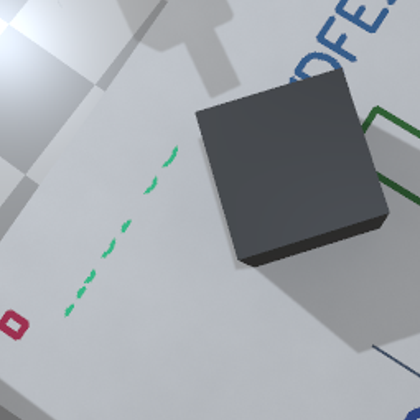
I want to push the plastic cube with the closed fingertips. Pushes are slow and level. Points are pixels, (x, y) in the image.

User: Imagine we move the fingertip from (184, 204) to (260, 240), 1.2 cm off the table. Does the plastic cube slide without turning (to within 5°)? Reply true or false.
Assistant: false

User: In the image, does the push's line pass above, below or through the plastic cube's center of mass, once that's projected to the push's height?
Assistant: Below it

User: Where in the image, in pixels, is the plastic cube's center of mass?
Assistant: (294, 174)

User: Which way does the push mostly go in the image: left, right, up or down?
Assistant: right
